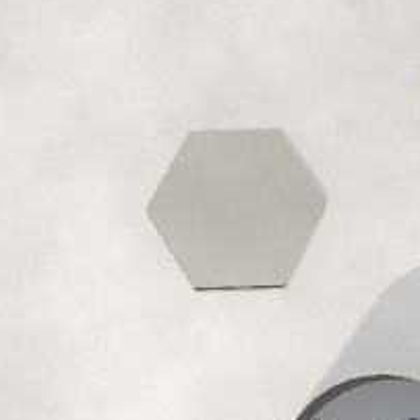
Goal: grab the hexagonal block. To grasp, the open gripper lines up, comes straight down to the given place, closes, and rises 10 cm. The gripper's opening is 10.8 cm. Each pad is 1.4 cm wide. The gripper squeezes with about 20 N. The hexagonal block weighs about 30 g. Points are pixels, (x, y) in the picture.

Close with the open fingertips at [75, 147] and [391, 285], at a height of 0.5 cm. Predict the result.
It's held firmly, and lifts cleanly.
